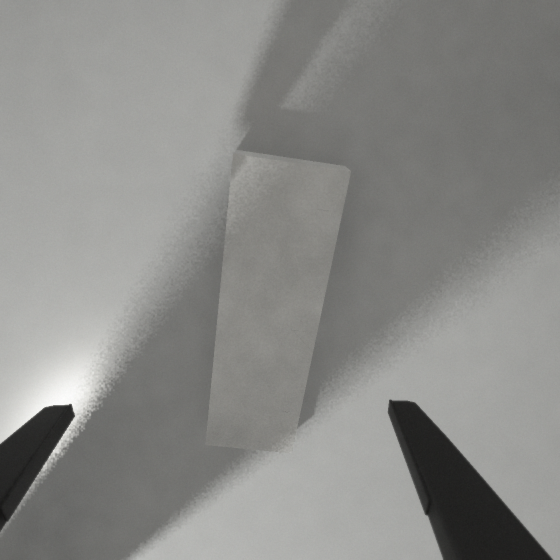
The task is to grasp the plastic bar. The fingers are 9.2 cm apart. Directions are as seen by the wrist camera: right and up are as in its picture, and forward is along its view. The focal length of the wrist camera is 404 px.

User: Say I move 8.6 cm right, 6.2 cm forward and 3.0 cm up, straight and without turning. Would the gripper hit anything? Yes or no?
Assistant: Yes

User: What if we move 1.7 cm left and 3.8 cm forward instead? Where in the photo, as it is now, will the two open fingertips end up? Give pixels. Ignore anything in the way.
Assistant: (81, 377) and (319, 375)
